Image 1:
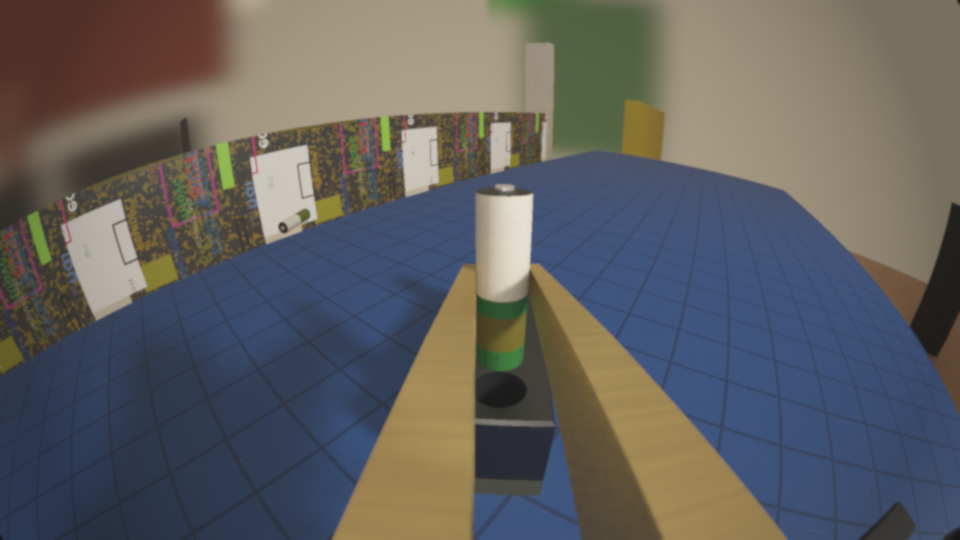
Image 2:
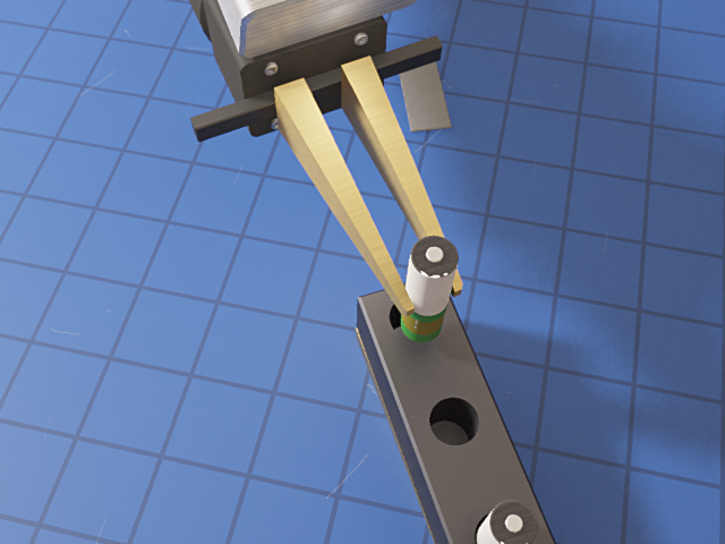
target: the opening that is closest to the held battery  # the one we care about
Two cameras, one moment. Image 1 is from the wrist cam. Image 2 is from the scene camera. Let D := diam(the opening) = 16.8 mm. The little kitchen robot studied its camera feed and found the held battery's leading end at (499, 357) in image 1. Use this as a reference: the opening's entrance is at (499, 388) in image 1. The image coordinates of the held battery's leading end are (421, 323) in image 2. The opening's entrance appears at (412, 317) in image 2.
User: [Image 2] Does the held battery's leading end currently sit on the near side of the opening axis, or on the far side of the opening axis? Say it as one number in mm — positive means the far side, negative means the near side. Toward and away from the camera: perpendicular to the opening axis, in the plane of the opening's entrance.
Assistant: -5.2
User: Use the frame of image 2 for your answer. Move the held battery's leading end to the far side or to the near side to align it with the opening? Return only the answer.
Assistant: Far side
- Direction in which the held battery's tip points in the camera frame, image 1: [0.00, 0.93, 0.36]
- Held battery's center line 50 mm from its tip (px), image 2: (434, 255)
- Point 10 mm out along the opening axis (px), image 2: (414, 305)
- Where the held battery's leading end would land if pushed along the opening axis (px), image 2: (419, 332)
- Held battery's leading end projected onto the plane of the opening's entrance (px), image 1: (498, 375)
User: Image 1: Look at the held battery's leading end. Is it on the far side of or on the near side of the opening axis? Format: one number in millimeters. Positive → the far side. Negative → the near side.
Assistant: +6.3
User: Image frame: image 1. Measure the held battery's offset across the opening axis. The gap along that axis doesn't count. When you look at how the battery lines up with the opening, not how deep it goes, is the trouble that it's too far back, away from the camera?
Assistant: Yes
